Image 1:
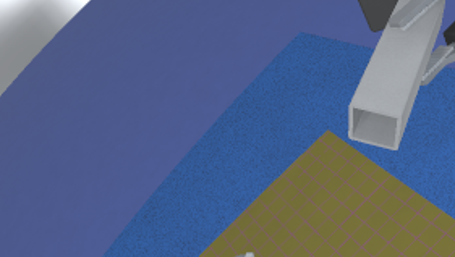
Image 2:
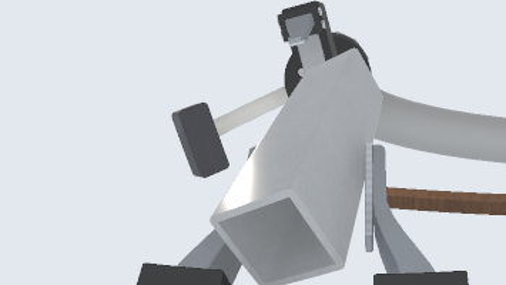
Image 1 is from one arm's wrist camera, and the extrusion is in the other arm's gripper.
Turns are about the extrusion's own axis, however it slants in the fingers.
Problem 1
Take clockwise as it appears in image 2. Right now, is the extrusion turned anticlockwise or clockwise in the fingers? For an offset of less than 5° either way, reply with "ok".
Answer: Anticlockwise

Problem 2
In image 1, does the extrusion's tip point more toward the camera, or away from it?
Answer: Toward

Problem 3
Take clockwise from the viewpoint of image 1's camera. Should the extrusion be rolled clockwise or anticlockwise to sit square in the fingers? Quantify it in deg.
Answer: Anticlockwise, 26°

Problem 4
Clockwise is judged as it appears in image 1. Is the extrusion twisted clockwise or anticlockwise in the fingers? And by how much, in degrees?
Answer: Clockwise, 26°

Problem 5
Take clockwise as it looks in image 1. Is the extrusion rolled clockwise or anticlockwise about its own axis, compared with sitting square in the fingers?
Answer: Clockwise
